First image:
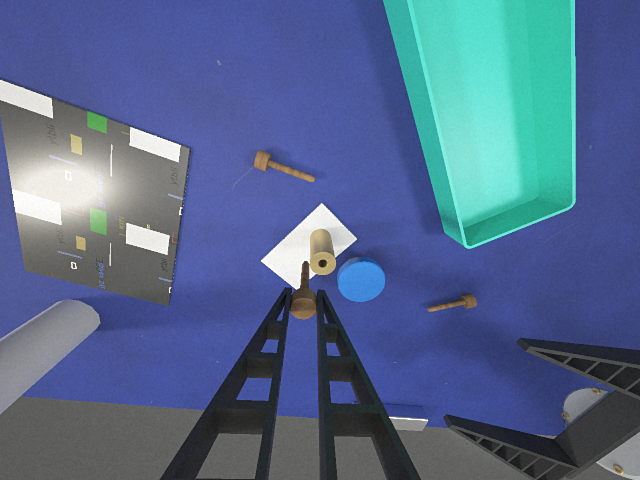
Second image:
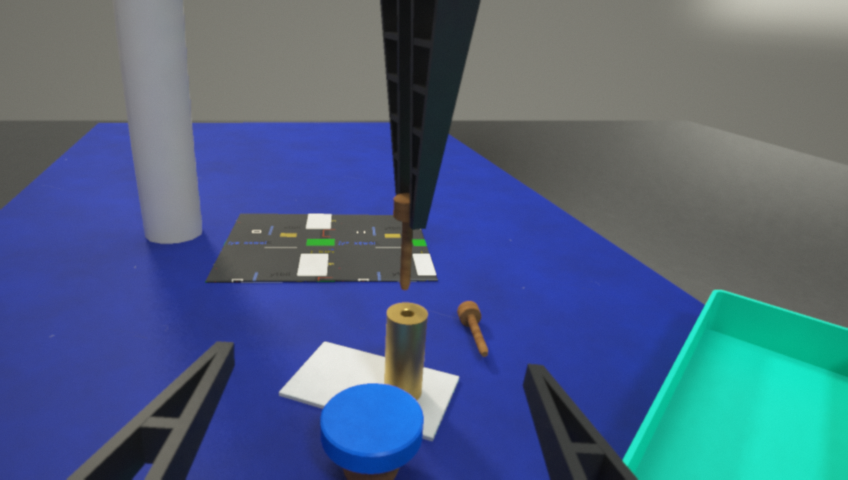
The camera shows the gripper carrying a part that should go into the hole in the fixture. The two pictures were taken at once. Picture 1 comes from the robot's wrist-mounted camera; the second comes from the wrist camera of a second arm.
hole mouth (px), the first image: (322, 263)
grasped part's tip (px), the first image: (305, 263)
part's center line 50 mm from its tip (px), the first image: (303, 308)
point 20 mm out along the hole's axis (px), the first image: (324, 277)
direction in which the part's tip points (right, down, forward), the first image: [-0.03, -0.41, 0.91]
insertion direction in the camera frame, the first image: [-0.03, -0.40, 0.91]
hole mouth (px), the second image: (407, 313)
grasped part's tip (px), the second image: (404, 288)
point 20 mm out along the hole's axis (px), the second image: (409, 278)
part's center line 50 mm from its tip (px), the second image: (408, 200)
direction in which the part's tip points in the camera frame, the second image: [-0.05, 0.91, 0.40]
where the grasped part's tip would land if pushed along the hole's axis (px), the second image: (404, 299)
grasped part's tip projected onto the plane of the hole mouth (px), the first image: (306, 258)
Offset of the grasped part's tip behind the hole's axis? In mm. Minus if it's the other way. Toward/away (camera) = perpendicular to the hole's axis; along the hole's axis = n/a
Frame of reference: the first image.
-5
